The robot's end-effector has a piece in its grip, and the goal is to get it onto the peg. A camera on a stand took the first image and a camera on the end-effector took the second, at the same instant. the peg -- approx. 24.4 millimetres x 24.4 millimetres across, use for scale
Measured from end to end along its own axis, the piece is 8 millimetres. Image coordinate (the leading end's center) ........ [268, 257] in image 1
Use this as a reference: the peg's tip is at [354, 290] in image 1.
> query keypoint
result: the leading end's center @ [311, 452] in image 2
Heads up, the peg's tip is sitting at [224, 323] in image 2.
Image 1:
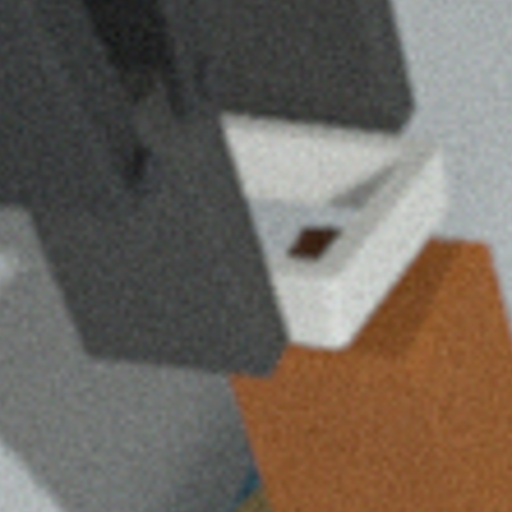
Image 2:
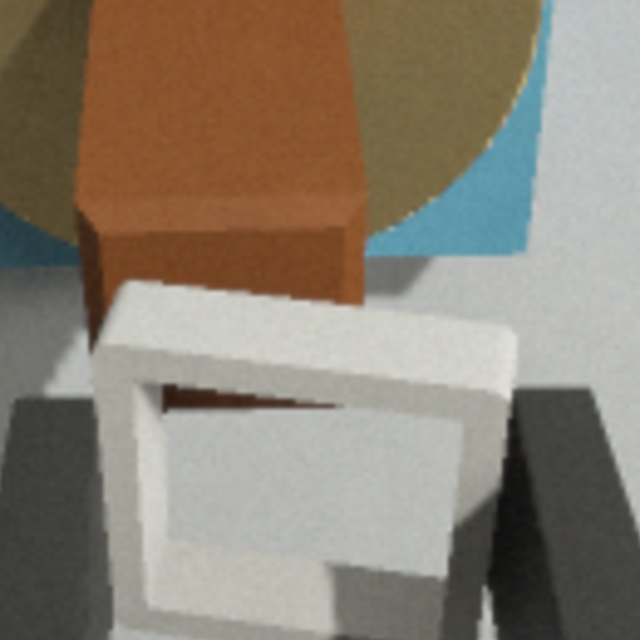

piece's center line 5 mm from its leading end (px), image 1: [264, 219]
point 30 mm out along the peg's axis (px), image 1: [295, 89]
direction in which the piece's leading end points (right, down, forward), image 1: [0.11, 0.94, 0.33]
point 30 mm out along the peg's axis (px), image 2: [231, 584]
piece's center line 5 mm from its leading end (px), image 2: [301, 492]
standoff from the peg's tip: 10.7 mm
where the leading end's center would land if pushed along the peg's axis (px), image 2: [305, 368]
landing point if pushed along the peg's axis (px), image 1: [290, 327]
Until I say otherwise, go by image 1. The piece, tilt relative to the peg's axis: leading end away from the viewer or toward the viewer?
toward
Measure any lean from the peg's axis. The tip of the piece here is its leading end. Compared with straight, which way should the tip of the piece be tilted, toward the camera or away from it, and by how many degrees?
Away from the camera, 9°
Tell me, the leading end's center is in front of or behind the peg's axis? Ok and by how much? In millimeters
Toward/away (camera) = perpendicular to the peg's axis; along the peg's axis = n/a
3.0 mm in front
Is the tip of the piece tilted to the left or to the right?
The tip is tilted to the left.
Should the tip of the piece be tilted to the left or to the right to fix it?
The tip should be tilted to the right.
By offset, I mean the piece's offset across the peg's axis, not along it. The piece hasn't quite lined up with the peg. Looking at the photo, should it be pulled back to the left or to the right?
It should be pulled back to the right.
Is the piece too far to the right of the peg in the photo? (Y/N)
N
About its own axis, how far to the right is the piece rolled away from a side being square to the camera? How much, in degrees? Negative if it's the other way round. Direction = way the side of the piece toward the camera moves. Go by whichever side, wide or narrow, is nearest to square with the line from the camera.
-28
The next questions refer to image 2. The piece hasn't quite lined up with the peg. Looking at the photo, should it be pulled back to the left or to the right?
It should be pulled back to the left.
